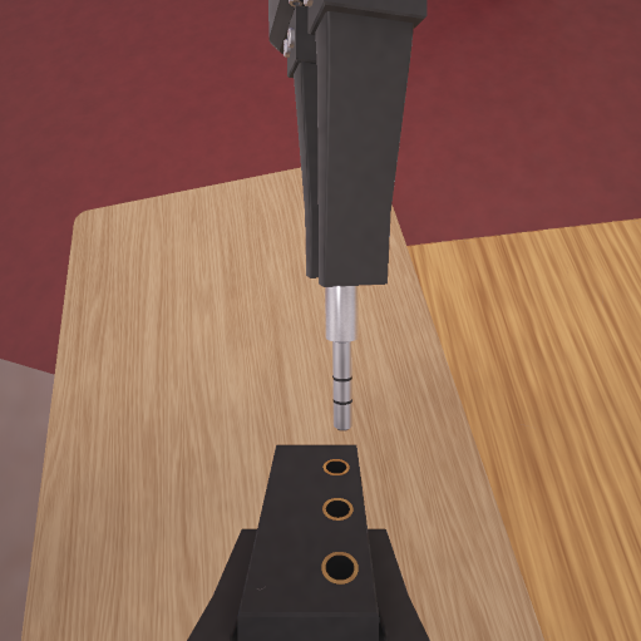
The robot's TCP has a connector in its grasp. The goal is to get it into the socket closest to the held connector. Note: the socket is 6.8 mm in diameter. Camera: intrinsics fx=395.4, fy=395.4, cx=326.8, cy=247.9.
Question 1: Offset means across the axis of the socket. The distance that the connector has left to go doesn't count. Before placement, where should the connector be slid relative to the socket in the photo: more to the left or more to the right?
It should be slid more to the left.
